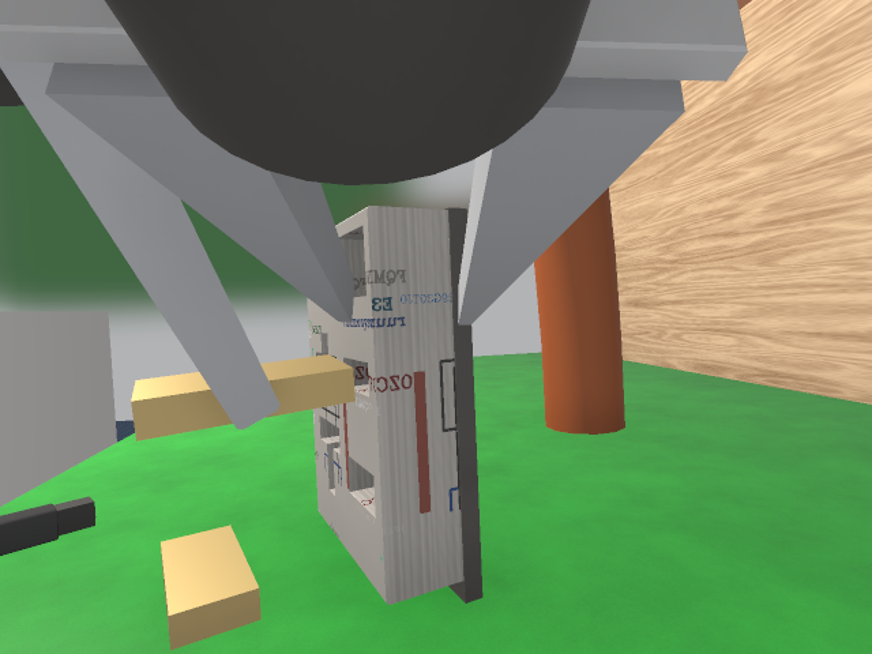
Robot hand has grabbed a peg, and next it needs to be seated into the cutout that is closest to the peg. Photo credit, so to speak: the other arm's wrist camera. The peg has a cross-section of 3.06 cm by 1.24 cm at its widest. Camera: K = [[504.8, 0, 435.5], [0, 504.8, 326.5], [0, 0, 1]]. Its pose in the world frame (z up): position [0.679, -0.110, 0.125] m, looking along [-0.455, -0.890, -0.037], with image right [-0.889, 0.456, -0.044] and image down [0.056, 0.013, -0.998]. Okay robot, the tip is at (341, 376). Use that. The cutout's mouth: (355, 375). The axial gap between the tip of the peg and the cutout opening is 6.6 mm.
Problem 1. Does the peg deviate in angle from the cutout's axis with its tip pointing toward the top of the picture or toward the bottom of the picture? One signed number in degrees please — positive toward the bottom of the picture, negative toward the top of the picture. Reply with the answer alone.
-3
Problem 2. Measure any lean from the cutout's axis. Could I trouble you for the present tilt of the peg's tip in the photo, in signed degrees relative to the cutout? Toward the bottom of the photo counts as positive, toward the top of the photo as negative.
-3°
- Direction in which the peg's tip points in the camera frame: [0.88, -0.11, 0.46]
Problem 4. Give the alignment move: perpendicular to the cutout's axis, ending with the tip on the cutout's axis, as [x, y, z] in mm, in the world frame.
[0.0, -2.8, -0.7]
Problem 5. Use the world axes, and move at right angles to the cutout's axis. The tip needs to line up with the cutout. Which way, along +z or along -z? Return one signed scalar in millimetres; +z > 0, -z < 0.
-0.7
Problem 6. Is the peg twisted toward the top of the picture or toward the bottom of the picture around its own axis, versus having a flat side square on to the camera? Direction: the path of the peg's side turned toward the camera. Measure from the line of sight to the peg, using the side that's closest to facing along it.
Down
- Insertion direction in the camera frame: [0.89, -0.06, 0.46]
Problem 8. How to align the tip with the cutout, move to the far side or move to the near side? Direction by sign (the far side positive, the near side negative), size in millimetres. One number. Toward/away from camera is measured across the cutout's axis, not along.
2.8
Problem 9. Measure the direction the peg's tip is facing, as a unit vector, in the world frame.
[-1.00, -0.01, 0.05]
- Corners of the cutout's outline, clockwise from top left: (343, 357), (367, 362), (369, 397), (344, 387)
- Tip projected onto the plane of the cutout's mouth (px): (357, 374)
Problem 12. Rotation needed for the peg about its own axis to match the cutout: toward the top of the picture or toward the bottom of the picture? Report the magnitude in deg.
Up, 6°
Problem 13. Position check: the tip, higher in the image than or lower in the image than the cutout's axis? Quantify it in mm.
Higher, 0.3 mm
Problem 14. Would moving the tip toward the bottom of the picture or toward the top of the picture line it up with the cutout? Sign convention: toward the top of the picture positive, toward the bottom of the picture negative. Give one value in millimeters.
-0.3
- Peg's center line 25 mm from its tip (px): (274, 386)
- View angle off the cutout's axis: 72°
